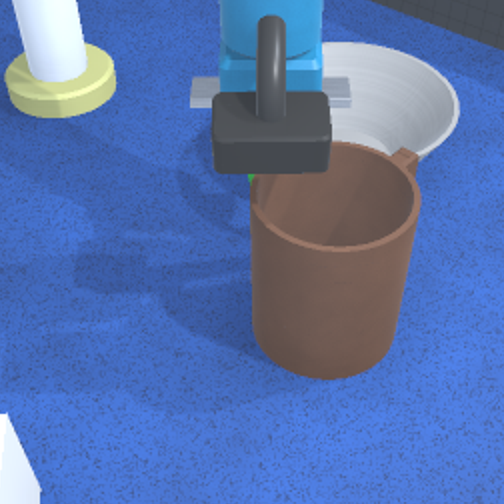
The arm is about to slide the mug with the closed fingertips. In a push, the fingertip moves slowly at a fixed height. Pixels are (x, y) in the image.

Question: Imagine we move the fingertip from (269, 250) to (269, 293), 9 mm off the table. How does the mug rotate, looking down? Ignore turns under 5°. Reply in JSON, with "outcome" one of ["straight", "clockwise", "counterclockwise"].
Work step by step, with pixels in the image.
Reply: In the image, it goes mostly down.
The center of mass is at (334, 266). Projected to the push's height, it's at (330, 306).
The push's line passes left of the center of mass.
Pushing down, left of the center of mass, turns it counterclockwise.
Answer: {"outcome": "counterclockwise"}
